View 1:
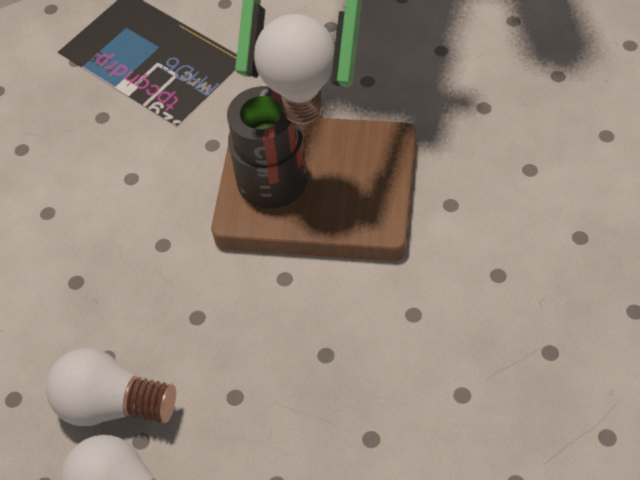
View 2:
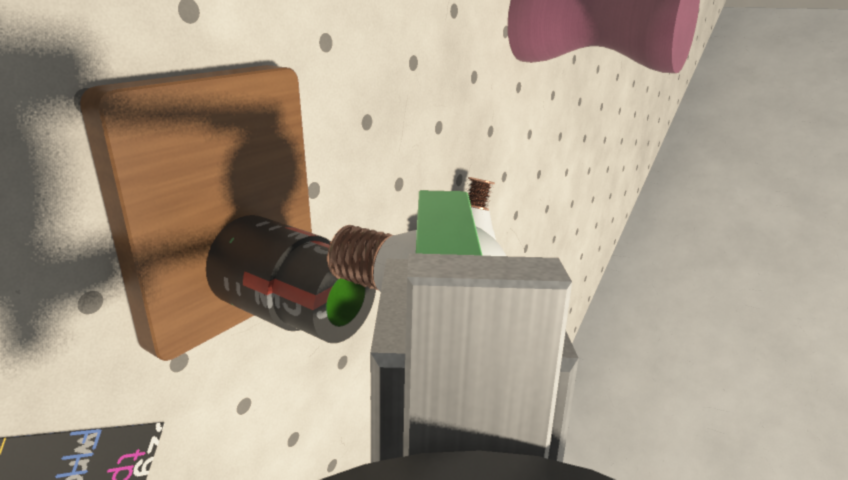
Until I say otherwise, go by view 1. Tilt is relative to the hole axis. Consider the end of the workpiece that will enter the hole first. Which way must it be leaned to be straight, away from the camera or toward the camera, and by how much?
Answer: Toward the camera, 4°
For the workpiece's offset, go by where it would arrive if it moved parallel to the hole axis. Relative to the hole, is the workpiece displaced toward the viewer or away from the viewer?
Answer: Toward the viewer
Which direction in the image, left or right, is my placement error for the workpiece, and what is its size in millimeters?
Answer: Right, 18.0 mm
